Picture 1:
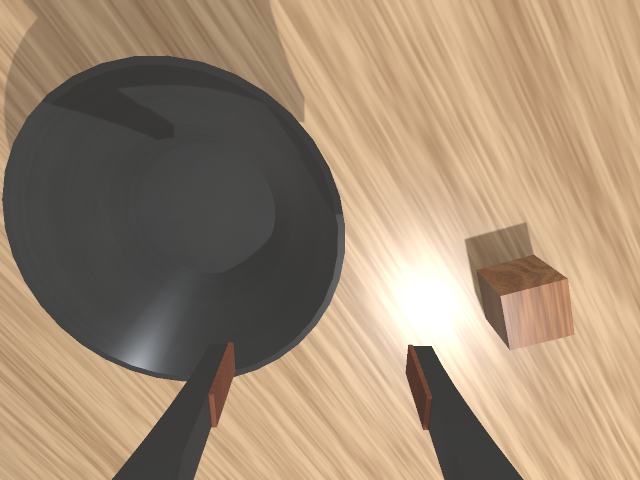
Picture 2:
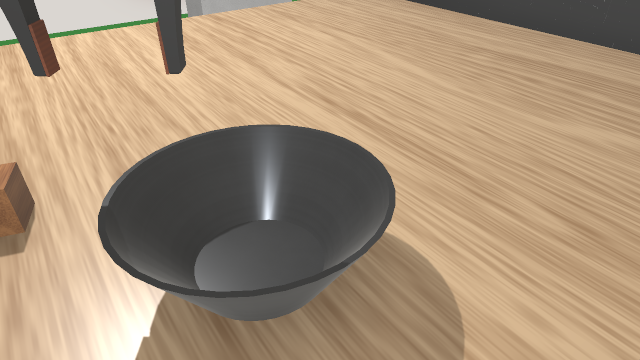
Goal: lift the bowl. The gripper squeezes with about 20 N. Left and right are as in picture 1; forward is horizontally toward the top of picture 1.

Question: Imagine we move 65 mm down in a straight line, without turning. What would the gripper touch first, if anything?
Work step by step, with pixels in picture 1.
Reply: Path of the gripper's tip: (320, 357) to (321, 279)
Height above the table: 122 mm to 57 mm
Nothing is in the way.
Answer: Nothing
